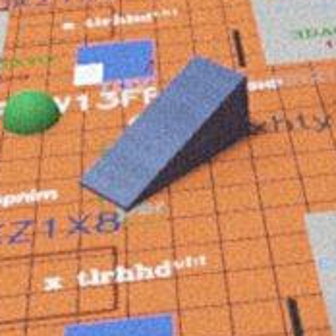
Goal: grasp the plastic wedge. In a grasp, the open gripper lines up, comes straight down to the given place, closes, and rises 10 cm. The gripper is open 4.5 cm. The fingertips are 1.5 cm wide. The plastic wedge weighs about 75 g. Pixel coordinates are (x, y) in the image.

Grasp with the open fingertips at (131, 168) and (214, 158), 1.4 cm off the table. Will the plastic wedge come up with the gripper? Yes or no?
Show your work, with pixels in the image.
Way in: clear.
The fingers overlap it by 0.5 cm from their tips.
They meet a corner or a slope.
That's too steep for friction to hold.
Answer: No
